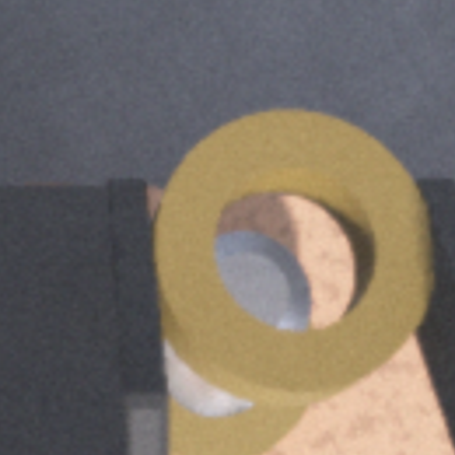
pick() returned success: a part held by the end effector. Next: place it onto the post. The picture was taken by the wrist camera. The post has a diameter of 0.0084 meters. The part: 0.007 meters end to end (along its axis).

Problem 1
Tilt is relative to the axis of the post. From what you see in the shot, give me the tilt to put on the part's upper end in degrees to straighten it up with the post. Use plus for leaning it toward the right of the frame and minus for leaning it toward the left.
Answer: -3°
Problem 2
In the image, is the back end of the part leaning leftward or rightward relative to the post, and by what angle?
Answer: Rightward, 3°
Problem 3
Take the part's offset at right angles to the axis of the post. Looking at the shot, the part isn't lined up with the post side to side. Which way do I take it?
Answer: Left
